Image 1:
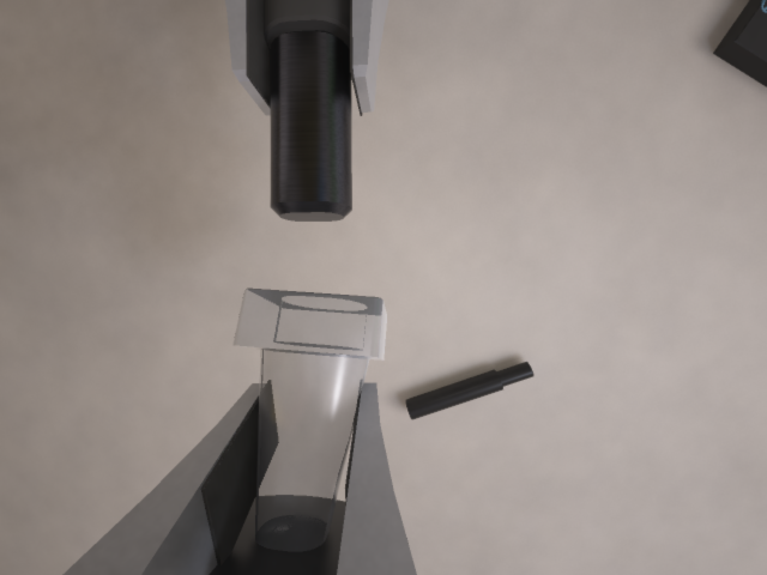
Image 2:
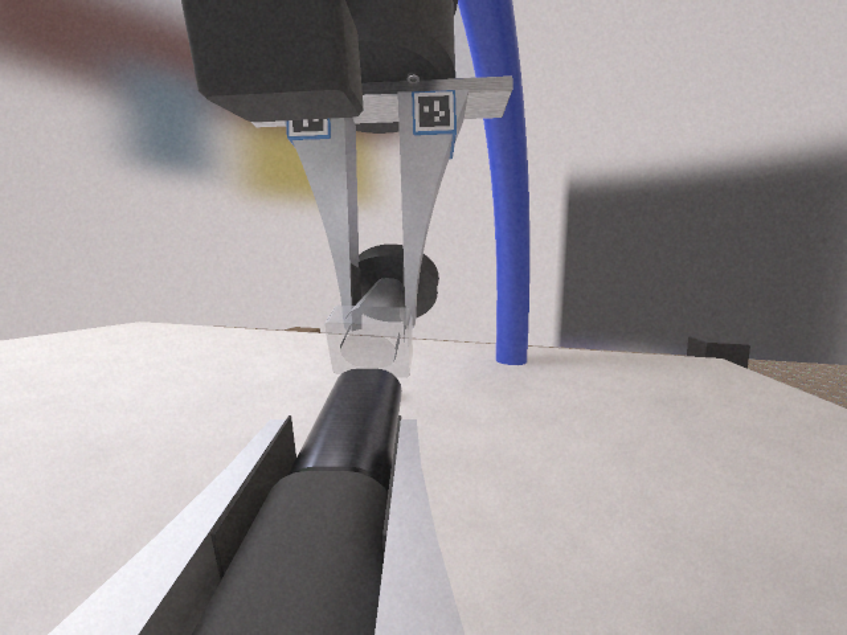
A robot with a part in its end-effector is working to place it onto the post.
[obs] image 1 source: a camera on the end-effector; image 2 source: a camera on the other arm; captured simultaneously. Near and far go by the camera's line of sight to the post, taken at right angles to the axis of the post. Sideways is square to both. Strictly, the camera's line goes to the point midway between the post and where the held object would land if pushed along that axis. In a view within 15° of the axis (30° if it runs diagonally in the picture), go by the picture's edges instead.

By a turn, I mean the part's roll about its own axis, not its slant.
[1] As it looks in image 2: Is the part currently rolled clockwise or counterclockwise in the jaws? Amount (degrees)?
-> 2.0° clockwise

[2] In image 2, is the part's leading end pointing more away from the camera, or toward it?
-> toward
